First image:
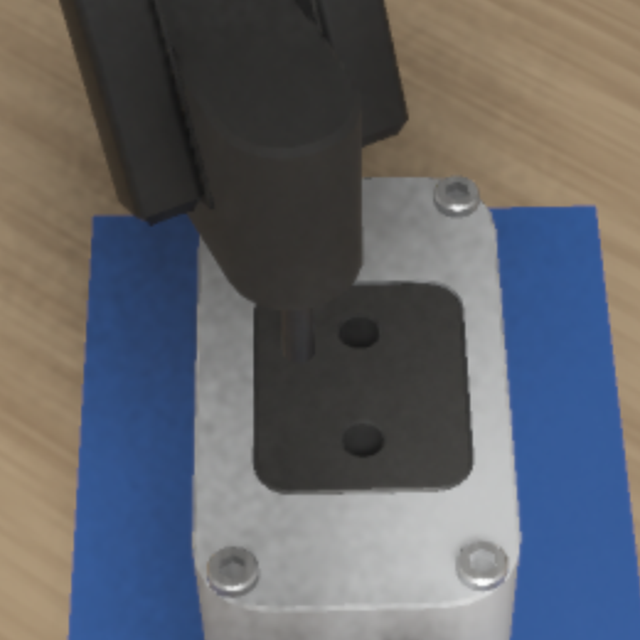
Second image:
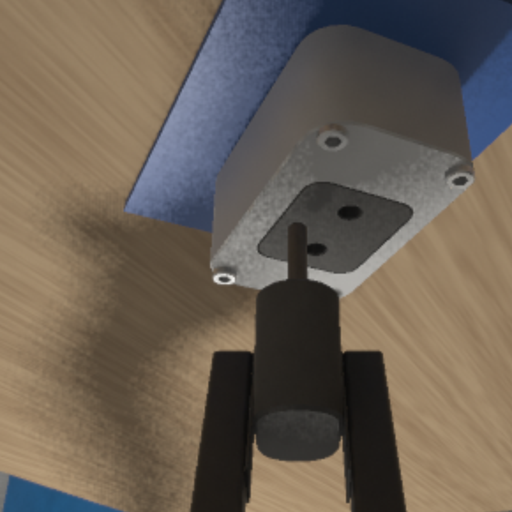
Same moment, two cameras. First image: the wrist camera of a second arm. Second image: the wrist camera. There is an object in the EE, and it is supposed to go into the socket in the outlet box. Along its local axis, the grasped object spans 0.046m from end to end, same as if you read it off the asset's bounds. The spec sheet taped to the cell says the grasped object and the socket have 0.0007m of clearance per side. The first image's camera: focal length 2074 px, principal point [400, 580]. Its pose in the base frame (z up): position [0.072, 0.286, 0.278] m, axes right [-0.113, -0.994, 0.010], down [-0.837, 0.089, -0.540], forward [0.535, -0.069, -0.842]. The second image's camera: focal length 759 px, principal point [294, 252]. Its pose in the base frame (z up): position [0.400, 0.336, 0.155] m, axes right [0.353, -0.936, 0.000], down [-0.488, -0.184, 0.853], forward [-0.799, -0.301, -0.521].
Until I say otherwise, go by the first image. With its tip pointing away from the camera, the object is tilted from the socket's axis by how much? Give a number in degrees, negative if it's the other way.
0

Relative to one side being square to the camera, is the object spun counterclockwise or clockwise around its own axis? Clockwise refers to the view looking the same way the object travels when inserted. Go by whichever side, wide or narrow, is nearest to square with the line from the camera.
Counterclockwise

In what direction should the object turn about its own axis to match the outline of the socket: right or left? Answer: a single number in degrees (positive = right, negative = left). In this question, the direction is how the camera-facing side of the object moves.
-25

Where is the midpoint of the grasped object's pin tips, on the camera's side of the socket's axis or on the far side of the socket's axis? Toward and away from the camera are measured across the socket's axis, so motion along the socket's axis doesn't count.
Far side

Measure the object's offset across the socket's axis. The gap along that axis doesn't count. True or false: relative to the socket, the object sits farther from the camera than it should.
True

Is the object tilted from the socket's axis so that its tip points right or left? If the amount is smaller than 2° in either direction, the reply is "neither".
neither

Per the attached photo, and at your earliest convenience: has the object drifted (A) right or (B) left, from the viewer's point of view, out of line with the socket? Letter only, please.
B

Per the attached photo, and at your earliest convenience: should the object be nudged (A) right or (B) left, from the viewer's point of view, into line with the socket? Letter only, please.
A
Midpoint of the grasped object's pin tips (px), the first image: [268, 304]
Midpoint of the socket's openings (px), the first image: [361, 383]
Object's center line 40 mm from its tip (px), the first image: [254, 87]
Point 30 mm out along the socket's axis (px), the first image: [359, 237]
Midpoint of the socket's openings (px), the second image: [332, 231]
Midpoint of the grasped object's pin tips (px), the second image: [297, 248]
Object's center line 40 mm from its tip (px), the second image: [297, 410]
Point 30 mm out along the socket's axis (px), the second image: [335, 338]
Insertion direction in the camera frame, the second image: [0.00, -0.85, 0.52]
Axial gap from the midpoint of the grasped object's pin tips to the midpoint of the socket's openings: 11.1 mm
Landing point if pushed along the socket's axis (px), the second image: [297, 209]
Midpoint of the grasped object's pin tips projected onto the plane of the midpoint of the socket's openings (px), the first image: [272, 355]
